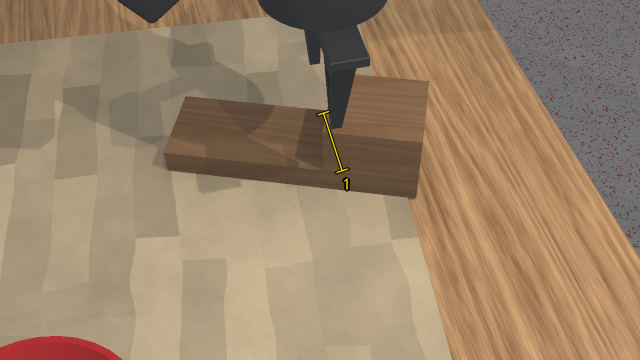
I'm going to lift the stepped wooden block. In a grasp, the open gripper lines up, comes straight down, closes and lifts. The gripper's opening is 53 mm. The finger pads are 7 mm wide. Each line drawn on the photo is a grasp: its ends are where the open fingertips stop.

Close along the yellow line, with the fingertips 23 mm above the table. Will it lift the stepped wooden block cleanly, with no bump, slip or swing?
No
